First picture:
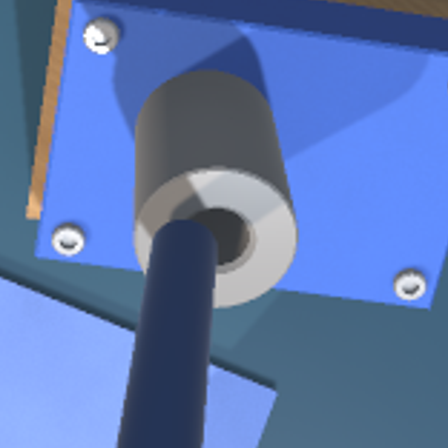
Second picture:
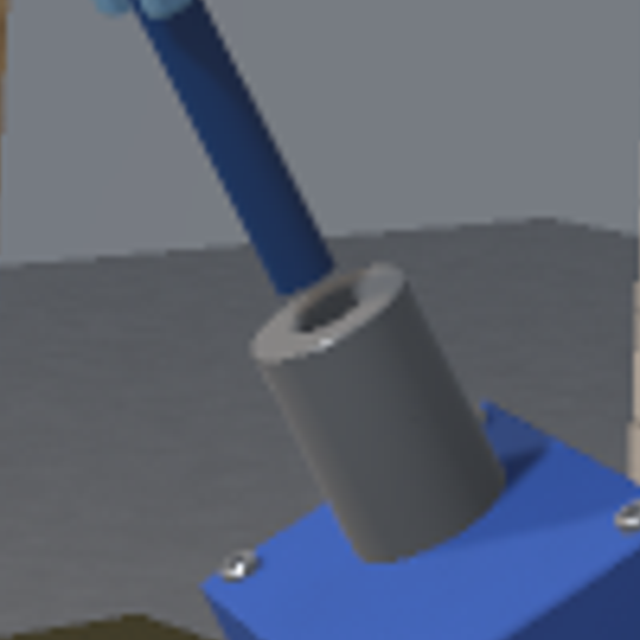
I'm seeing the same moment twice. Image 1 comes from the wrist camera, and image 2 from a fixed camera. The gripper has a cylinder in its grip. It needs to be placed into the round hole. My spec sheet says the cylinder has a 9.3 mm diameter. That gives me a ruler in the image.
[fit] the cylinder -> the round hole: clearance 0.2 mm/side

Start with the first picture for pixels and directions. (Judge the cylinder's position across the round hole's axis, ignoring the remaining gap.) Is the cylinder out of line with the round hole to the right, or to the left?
left
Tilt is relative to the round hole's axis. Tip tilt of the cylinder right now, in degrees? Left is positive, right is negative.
-5.3°
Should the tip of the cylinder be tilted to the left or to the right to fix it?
The tip should be tilted to the left.
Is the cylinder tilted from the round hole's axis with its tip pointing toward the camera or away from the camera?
Away
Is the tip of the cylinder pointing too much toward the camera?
No
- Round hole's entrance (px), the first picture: (216, 240)
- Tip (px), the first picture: (184, 248)
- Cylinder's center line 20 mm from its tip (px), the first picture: (174, 331)
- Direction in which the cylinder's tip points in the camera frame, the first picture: [0.08, -0.33, 0.94]
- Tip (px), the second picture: (307, 279)
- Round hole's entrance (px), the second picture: (327, 310)
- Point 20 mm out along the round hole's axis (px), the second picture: (264, 186)
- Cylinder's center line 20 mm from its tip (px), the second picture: (243, 153)
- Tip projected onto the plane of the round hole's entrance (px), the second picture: (318, 303)
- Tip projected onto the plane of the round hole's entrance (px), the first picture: (183, 233)
